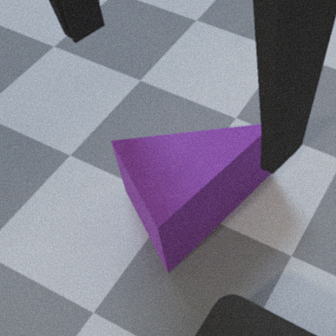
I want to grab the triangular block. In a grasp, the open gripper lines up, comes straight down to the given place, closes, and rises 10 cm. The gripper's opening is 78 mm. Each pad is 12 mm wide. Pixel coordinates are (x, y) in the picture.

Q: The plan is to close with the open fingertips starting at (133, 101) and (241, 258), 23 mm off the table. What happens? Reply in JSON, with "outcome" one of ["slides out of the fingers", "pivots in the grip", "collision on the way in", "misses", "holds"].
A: {"outcome": "holds"}
